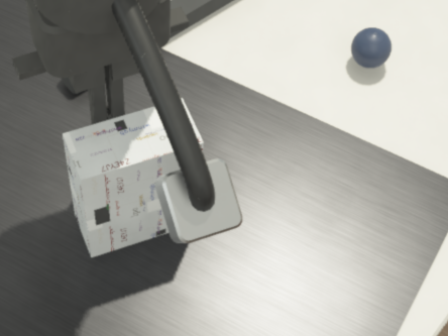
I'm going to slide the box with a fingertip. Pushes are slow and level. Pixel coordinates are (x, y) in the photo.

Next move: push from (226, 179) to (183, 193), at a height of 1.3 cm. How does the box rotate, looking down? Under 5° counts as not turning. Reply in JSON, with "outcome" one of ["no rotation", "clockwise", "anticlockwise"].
{"outcome": "no rotation"}
